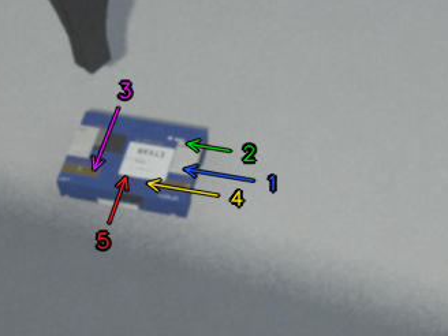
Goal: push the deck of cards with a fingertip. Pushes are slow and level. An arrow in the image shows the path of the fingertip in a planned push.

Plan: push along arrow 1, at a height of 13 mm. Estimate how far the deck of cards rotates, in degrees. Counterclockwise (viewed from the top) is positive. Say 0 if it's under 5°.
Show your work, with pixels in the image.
The push goes from [253, 180] to [185, 169].
In the image, it goes mostly left.
The center of mass is at [134, 163].
The push's line passes through the center of mass.
Pushing left, through the center of mass, slides it with almost no turn.
Answer: 0
